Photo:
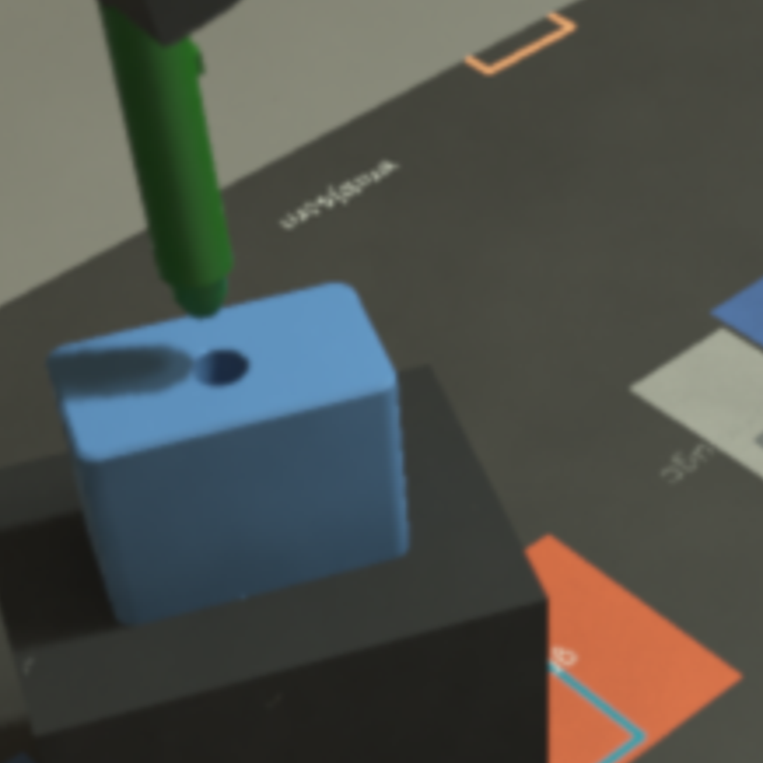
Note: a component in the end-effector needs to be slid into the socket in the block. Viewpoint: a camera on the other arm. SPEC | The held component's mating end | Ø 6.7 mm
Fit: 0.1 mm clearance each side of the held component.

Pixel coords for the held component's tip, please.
[203, 309]

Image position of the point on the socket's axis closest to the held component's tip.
[211, 315]

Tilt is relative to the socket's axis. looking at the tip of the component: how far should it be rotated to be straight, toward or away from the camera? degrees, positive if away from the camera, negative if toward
+4°

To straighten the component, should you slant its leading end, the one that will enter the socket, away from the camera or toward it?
away

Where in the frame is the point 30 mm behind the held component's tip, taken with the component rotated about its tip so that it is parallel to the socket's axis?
[164, 77]

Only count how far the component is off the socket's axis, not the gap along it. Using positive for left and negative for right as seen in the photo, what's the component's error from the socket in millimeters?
+0.8 mm

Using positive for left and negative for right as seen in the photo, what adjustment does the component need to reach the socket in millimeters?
-0.8 mm

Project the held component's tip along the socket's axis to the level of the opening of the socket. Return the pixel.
[212, 360]

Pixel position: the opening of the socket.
[219, 366]

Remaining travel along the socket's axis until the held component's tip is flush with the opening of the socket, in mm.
7.6 mm
